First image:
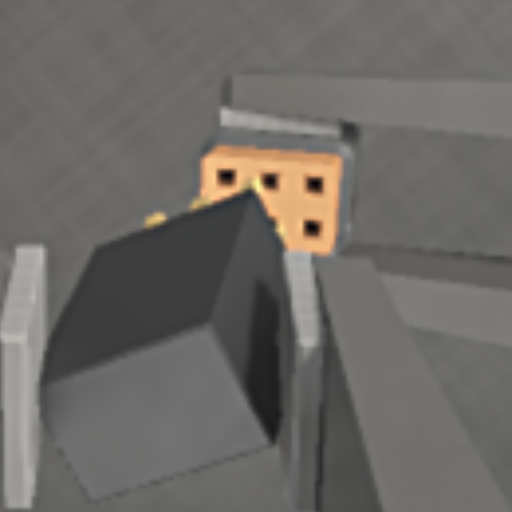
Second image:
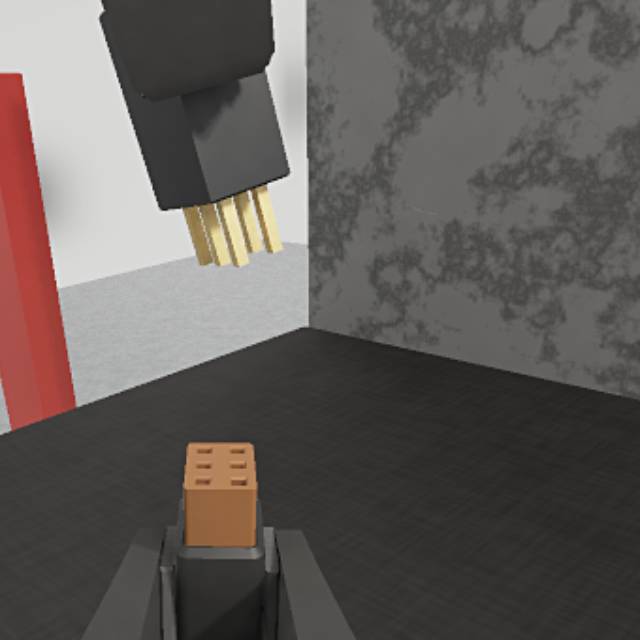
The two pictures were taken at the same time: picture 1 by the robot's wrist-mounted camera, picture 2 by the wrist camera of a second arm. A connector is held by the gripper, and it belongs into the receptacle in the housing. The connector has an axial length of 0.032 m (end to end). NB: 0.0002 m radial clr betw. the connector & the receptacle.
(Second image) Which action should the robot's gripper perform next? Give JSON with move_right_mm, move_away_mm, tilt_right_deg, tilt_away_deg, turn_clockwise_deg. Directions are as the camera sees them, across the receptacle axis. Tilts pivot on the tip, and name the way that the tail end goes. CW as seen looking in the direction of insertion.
{"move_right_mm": -2.3, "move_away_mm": -2.2, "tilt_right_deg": 17, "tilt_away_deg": -1, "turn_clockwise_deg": 28}
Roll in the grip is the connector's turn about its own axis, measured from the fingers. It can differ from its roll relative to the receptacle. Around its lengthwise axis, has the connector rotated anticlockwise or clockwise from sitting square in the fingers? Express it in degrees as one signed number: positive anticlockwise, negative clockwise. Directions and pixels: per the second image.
28
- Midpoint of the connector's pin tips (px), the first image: (216, 226)
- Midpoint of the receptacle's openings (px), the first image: (267, 204)
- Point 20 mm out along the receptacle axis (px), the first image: (249, 235)
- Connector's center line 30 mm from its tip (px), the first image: (153, 401)
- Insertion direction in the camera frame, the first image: [0.18, -0.07, 0.98]
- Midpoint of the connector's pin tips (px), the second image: (239, 257)
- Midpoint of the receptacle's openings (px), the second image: (220, 464)
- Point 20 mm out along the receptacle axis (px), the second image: (221, 332)
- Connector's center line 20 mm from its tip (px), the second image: (194, 96)
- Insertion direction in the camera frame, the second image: [0.00, 0.90, 0.43]
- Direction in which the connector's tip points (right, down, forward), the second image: [0.29, 0.88, 0.38]
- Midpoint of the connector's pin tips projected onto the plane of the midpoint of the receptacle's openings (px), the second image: (235, 458)
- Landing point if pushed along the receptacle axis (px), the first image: (249, 182)
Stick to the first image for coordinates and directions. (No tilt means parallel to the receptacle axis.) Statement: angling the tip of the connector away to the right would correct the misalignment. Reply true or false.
false
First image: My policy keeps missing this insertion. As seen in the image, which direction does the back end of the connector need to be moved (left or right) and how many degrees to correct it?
Right, 2 degrees
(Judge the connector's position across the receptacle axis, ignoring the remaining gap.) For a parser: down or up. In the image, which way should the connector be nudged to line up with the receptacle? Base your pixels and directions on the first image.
down
